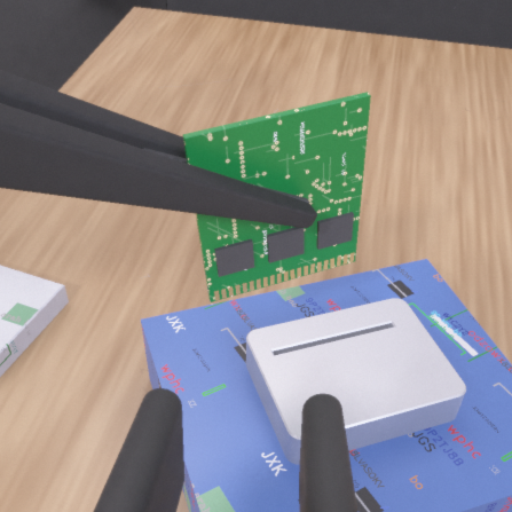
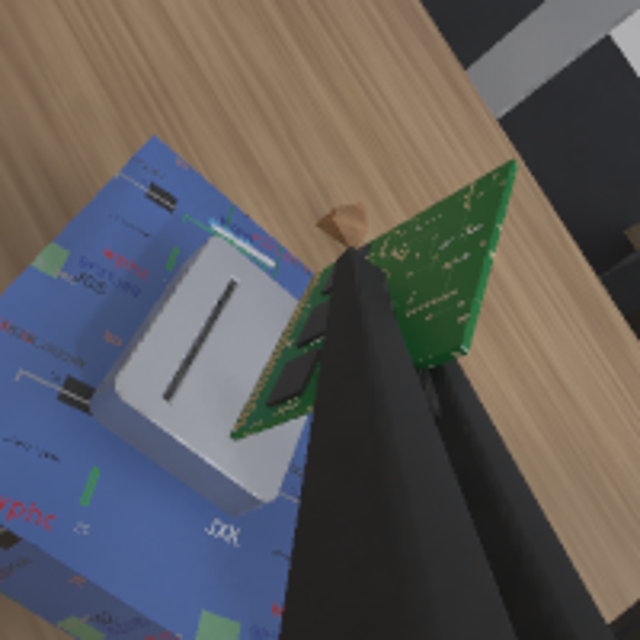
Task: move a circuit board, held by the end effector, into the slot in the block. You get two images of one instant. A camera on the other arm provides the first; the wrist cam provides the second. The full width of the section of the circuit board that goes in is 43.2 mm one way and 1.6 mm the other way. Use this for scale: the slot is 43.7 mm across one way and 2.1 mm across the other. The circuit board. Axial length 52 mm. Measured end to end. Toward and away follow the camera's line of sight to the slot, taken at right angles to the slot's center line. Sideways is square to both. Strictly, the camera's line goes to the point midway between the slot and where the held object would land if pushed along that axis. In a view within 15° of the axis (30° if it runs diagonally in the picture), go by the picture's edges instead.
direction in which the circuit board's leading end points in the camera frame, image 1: [0.03, 0.62, 0.79]
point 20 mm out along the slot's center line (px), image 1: (341, 293)
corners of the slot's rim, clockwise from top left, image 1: (272, 350), (391, 321), (394, 325), (274, 354)

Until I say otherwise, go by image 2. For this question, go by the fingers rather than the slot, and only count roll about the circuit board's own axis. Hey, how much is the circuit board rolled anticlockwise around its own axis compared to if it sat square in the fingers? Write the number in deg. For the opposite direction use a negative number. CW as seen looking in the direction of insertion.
0
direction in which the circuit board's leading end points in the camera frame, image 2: [-0.64, 0.36, 0.68]

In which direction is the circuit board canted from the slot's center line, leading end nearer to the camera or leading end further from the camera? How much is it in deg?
further, 4 deg

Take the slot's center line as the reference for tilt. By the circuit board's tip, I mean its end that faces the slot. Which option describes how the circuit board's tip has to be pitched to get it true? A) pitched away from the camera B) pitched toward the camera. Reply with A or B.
B
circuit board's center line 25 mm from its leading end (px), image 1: (281, 211)
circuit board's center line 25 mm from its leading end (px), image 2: (365, 306)
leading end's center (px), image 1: (283, 280)
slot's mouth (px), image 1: (334, 337)
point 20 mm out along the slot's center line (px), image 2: (250, 297)
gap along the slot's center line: 35.6 mm
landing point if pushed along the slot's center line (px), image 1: (278, 364)
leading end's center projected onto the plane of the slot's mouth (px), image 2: (184, 414)
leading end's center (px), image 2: (277, 349)

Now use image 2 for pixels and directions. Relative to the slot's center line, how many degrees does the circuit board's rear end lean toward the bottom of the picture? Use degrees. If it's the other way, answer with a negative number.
+5

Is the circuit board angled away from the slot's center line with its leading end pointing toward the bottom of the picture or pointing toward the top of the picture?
up

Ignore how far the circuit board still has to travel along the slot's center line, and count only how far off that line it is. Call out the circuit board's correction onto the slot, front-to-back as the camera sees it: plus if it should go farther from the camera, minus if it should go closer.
+19.2 mm
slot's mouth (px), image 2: (204, 333)
